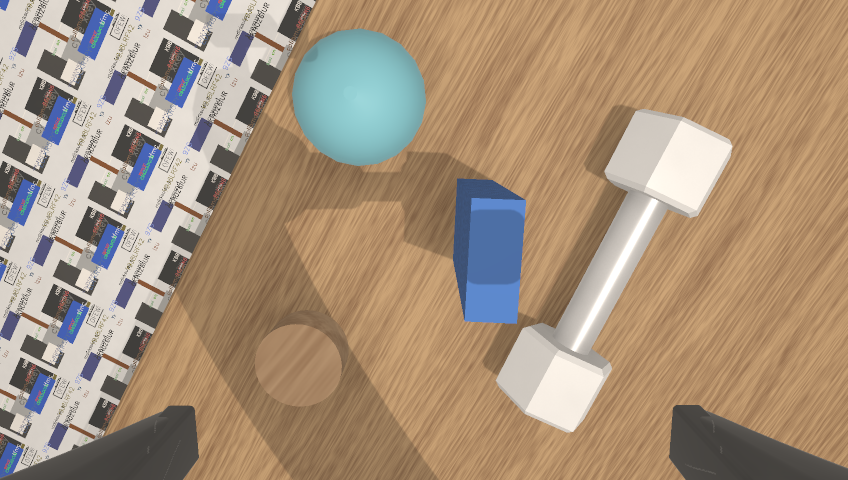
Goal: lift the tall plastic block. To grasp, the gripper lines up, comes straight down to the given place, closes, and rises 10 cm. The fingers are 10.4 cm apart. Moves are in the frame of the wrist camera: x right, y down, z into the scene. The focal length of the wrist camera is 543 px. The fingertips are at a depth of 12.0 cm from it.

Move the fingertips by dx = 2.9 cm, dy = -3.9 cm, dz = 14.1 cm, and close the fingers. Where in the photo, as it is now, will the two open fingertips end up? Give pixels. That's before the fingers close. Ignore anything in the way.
[380, 248] and [597, 247]

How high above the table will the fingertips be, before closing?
9.2 cm

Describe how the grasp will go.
It's held firmly, and lifts cleanly.

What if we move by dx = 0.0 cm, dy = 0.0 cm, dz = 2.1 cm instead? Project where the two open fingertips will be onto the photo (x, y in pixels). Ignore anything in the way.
[231, 405] and [633, 404]
